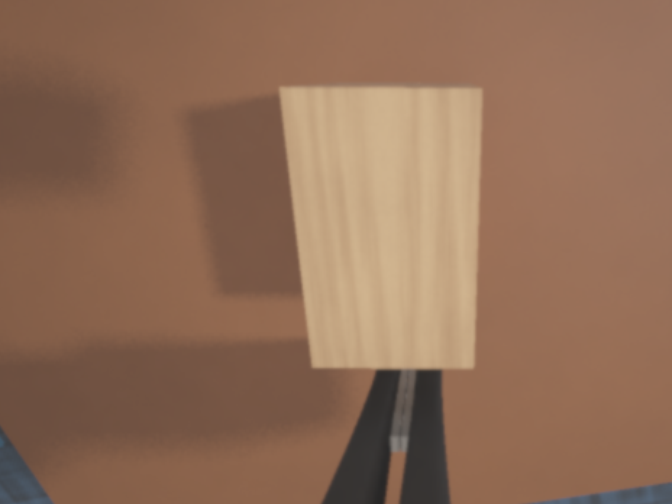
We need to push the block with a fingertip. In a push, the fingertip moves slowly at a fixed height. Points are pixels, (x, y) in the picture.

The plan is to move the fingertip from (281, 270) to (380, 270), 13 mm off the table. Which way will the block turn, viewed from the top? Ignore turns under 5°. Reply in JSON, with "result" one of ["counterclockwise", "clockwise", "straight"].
{"result": "counterclockwise"}
